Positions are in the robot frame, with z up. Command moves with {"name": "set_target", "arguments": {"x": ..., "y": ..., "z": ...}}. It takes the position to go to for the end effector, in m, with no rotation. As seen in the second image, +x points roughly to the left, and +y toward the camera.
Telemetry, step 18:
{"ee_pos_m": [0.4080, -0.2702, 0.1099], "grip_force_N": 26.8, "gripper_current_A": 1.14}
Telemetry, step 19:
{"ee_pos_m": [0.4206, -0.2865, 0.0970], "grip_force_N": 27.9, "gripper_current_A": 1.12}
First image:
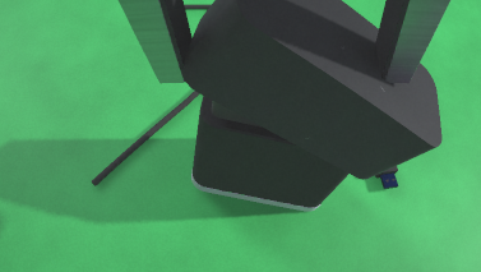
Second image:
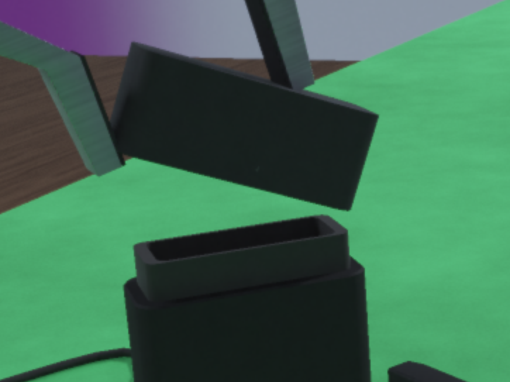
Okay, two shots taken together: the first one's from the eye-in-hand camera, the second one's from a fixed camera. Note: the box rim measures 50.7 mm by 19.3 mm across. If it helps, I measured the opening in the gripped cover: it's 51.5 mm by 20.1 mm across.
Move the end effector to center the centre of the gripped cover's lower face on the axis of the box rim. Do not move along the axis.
{"name": "set_target", "arguments": {"x": 0.4188, "y": -0.3064, "z": 0.0970}}
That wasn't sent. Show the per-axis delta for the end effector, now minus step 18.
[0.0126, -0.0163, -0.0129]
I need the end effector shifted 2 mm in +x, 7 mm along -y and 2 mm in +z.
{"name": "set_target", "arguments": {"x": 0.4226, "y": -0.2935, "z": 0.0990}}
